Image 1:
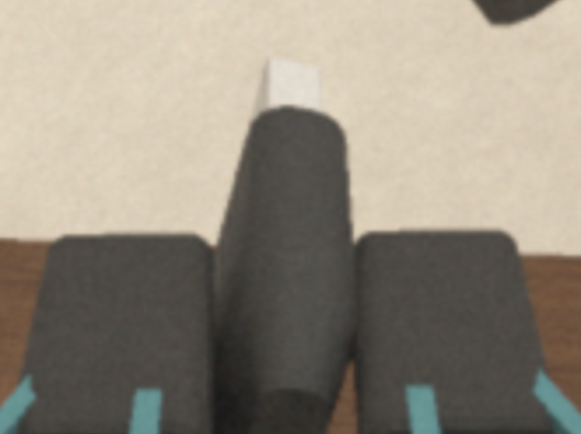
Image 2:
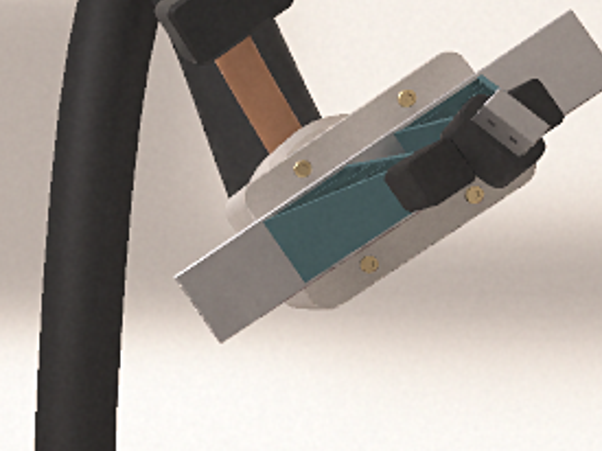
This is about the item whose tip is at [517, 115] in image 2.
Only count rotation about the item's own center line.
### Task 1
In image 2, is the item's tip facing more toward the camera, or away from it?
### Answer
Toward
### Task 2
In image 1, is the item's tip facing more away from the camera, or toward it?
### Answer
Away
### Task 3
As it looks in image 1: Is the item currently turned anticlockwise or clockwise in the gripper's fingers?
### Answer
Clockwise
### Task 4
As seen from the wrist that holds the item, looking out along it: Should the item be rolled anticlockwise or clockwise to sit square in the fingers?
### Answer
Anticlockwise
